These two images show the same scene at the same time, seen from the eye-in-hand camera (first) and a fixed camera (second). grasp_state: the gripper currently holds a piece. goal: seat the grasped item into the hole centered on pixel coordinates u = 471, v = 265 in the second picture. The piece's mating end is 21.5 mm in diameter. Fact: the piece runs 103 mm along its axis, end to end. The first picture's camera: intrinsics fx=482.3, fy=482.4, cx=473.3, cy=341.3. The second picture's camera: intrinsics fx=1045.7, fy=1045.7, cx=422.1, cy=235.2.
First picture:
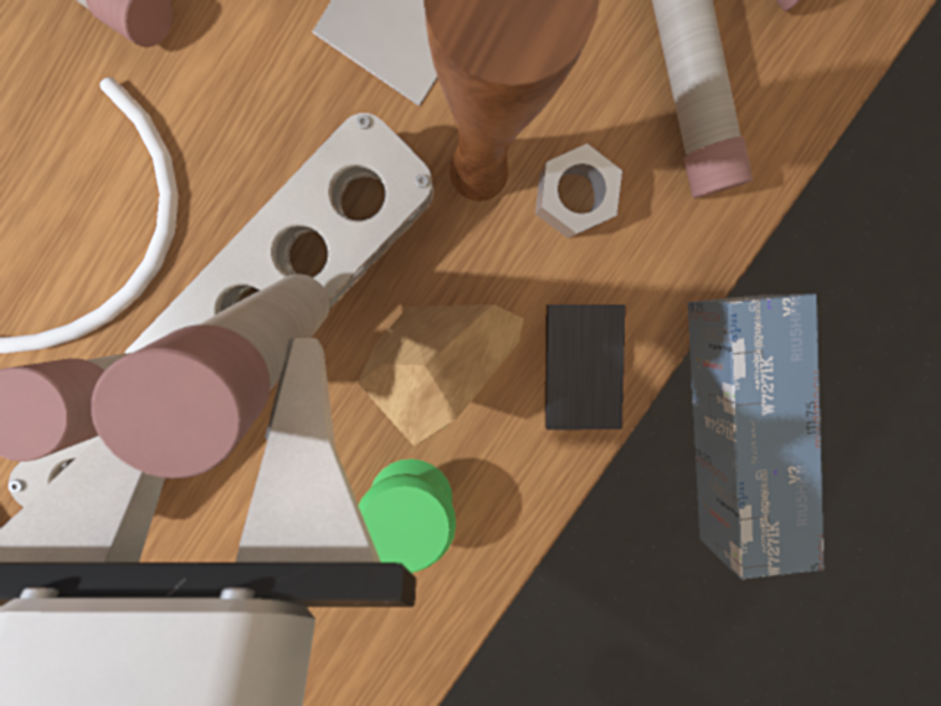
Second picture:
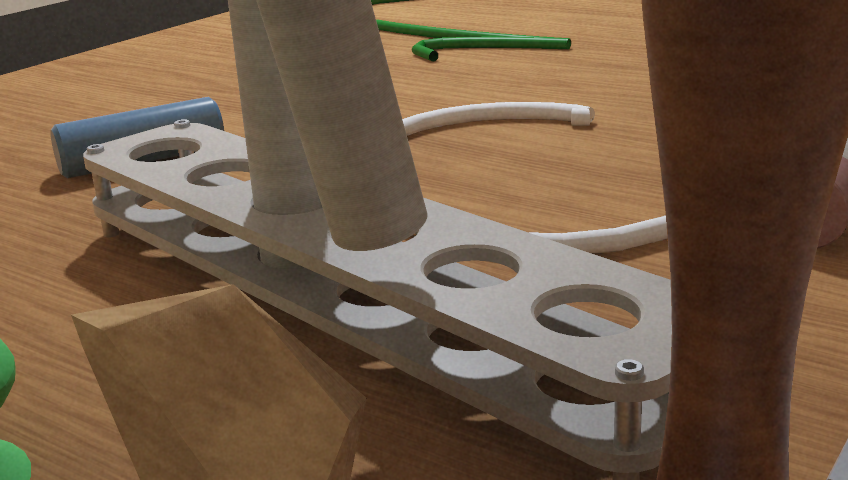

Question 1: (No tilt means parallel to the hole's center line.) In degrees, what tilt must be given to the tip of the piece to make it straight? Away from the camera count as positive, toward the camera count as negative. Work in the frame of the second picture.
-5°

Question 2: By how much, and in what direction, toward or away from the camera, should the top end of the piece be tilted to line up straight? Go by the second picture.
5° away from the camera

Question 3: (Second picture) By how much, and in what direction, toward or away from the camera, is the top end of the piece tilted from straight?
5° toward the camera

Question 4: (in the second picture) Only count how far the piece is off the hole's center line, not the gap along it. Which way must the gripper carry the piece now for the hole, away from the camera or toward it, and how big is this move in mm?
Away from the camera, 2.4 mm.

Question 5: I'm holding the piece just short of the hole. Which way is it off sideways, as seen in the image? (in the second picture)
Left.

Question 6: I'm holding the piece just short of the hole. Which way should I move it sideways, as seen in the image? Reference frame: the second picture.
Right.

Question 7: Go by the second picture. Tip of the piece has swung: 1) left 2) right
2

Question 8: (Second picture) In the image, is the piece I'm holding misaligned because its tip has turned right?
Yes
